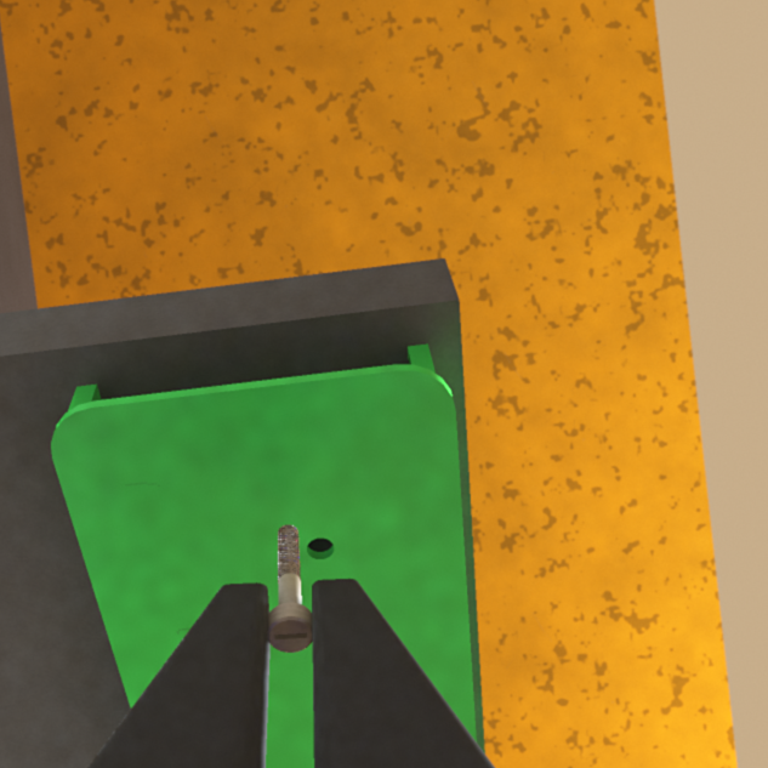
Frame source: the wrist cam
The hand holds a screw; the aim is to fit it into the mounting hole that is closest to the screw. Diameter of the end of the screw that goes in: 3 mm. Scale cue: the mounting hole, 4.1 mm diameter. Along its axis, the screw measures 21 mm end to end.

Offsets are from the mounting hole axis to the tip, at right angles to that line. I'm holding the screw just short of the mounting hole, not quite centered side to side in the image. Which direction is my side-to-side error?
Leftward.
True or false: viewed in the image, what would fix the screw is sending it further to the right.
True
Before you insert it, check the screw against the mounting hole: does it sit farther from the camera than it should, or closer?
Closer
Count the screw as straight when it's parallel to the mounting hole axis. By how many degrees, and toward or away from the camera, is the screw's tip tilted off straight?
3 degrees, away from the camera.
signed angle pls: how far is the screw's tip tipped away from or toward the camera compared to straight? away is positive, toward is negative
+3°
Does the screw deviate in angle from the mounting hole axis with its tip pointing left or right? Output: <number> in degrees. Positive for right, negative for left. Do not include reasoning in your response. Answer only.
-1
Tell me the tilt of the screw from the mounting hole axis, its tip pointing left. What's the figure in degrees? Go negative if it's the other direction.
+1
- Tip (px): (288, 532)
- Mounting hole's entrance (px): (320, 548)
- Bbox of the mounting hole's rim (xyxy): [306, 537, 334, 559]
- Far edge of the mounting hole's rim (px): (320, 559)
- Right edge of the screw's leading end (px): (298, 532)
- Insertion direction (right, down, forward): [-0.03, -0.51, 0.86]
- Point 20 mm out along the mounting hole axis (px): (324, 646)
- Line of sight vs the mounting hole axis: 39°
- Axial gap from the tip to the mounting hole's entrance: 5.3 mm
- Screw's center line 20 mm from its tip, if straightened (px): (288, 634)
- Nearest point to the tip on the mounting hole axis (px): (321, 572)
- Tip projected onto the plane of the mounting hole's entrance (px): (288, 509)
